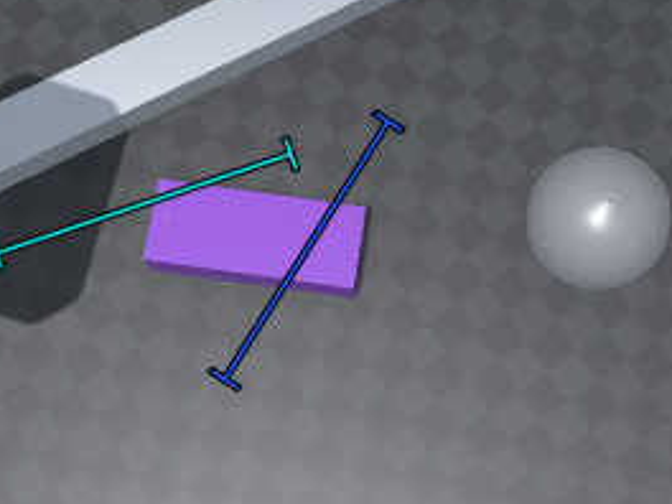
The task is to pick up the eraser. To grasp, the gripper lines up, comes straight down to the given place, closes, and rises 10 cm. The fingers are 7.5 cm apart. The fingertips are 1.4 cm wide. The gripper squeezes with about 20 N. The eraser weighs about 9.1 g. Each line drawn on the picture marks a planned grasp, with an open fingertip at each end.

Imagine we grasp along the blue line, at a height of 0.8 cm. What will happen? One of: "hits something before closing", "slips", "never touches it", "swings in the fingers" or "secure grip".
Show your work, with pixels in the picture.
Open fingertips: (224, 379) and (388, 121)
Way in: clear.
The fingers overlap it by 0.3 cm from their tips.
Width at the pads: 2.7 cm
Once gripped, the pads press on it head-on.
Weight: about 9.1 g
Center of mass: (257, 239), 1.3 cm horizontally from the middle of where it's gripped
The pads can hold that.
Answer: secure grip
